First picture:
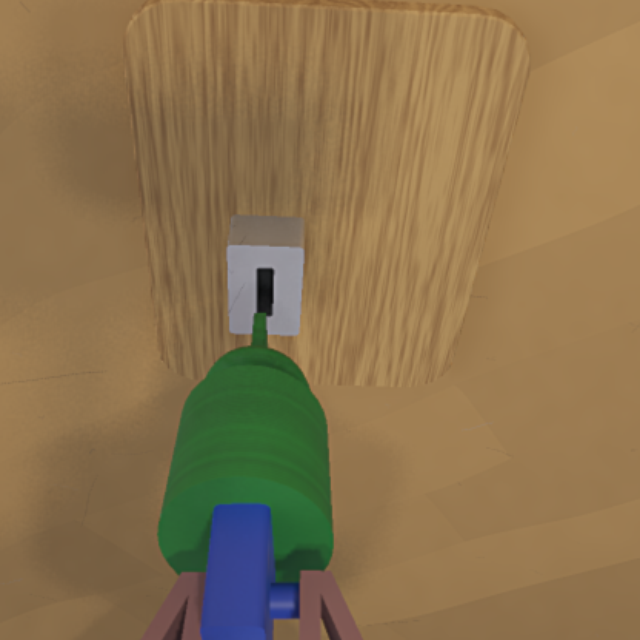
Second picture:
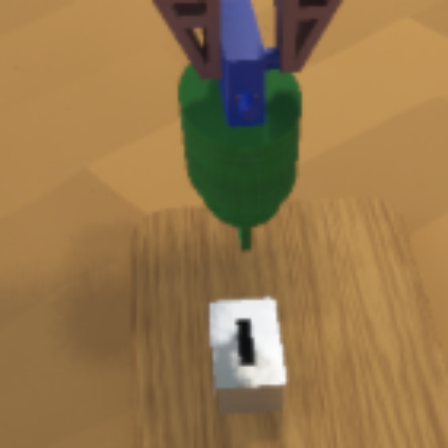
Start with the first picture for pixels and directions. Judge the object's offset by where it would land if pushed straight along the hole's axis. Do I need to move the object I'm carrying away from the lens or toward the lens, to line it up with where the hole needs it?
I need to move it away from the lens.
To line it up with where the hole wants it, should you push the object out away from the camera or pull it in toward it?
Push out
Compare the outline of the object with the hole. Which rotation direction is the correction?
Clockwise
